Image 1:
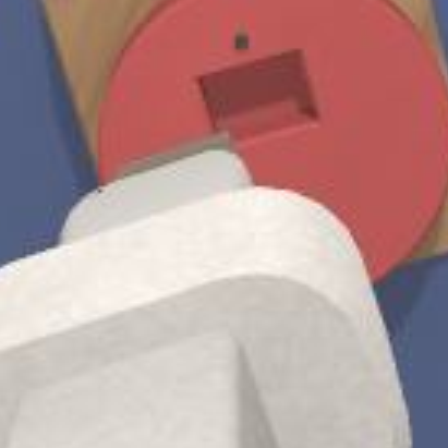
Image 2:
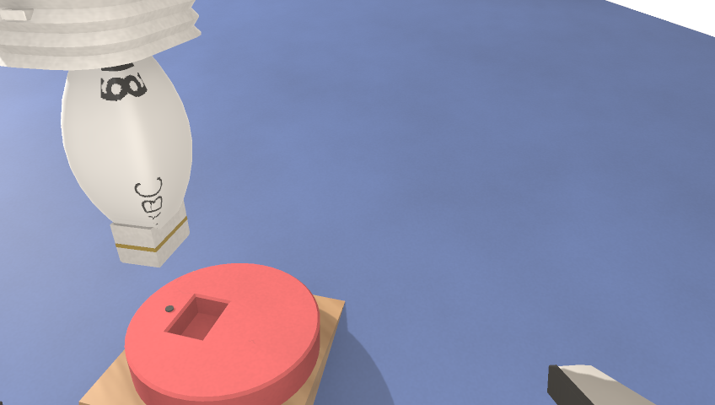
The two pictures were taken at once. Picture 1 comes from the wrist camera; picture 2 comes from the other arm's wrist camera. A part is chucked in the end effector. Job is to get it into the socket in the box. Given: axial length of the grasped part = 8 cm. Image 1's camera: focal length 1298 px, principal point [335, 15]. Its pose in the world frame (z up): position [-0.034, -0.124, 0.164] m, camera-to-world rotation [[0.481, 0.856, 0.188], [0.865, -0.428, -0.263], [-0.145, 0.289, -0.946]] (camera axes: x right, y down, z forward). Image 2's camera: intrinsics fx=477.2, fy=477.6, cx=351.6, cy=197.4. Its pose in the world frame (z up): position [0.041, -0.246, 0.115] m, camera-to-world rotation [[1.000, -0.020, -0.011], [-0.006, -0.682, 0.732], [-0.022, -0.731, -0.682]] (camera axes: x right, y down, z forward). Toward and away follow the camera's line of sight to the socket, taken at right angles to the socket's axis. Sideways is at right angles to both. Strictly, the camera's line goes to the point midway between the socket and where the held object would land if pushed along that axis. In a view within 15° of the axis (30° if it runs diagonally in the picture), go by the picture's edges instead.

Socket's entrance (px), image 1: [258, 101]
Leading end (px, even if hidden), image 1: [186, 182]
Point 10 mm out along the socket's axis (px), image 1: [261, 126]
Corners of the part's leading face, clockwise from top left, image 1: [122, 165], [226, 131], [250, 199], [147, 232]
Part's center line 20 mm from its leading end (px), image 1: [179, 255]
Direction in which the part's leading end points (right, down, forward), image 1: [-0.08, -0.20, 0.98]
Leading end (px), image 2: [157, 248]
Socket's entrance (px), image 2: [198, 315]
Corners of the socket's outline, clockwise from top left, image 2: [195, 295], [228, 302], [202, 338], [166, 330]
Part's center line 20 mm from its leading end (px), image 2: [136, 159]
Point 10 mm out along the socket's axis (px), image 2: [193, 283]
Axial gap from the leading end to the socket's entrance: 0.0256 m
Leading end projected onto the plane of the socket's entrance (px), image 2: [175, 339]
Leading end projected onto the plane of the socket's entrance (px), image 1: [190, 109]
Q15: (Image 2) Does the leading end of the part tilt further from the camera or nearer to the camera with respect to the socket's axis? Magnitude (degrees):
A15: 0.8 deg nearer
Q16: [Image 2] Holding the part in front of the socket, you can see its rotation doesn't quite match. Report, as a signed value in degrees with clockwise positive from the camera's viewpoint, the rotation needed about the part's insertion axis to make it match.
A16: +2.8 degrees
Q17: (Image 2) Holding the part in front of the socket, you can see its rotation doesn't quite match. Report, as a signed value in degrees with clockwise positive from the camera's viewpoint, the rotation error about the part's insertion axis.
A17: -2.8 degrees
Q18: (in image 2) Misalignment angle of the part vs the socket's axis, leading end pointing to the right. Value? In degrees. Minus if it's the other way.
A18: 1.6
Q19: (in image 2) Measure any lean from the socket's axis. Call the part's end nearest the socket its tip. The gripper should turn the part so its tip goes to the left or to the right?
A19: So the tip goes to the left.
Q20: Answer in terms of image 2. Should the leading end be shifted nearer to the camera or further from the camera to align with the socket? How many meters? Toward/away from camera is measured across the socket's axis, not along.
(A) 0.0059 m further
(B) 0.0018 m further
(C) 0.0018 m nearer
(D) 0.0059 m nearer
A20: A
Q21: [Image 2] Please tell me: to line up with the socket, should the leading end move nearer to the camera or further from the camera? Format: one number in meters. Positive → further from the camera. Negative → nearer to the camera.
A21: 0.0059
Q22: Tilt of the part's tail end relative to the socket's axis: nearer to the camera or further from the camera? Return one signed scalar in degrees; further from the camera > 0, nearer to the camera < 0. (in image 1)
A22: -1.6
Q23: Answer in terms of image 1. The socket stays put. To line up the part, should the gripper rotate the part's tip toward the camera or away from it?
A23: Rotate the tip 1.6° toward the camera.
